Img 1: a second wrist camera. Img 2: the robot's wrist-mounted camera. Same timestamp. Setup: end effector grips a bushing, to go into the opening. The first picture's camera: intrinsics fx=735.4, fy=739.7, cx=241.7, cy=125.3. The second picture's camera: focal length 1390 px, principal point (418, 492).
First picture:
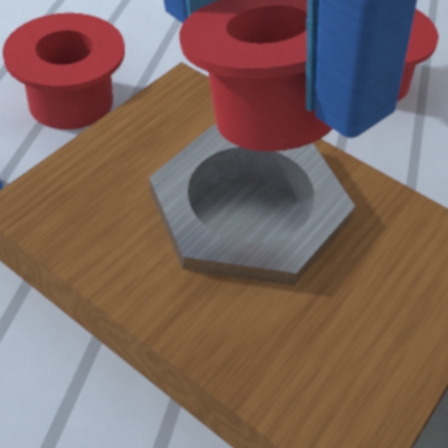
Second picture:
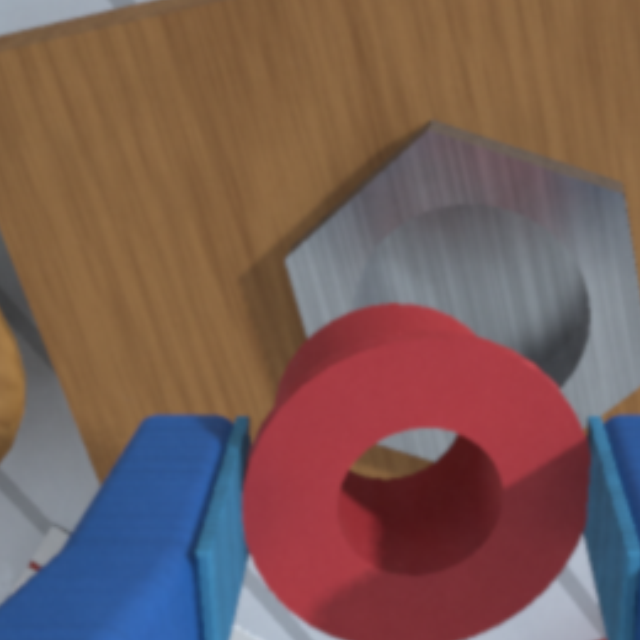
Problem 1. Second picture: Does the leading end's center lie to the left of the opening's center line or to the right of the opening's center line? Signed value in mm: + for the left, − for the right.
7.5

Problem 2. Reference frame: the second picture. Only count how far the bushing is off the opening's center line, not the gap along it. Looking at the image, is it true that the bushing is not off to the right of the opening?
Yes

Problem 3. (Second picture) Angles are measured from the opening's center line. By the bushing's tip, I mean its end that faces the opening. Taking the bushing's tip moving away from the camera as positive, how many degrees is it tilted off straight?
3°

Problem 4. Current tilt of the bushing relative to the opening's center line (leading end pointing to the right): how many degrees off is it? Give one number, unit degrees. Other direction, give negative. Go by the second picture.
-14

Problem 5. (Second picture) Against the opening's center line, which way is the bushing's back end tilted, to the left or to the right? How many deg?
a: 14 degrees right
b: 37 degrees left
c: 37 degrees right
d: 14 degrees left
a

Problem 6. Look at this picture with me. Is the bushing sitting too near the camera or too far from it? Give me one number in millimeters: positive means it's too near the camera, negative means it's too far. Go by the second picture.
+1.0 mm

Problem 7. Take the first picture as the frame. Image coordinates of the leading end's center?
(277, 115)

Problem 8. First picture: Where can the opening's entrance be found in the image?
(251, 191)

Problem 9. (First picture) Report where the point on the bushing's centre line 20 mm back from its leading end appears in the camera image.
(268, 25)

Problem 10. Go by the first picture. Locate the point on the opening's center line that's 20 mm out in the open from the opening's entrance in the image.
(257, 130)

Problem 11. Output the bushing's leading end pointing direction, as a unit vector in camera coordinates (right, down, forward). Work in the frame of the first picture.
[0.11, 0.83, 0.54]

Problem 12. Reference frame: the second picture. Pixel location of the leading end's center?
(390, 412)

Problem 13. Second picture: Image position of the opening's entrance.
(471, 318)

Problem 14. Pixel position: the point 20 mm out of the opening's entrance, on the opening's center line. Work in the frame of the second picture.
(462, 387)

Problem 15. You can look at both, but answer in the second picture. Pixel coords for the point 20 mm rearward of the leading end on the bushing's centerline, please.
(420, 502)

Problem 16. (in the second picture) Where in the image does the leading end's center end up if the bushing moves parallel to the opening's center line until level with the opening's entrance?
(414, 301)

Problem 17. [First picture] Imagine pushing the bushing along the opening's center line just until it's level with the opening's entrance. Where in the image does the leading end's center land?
(264, 214)
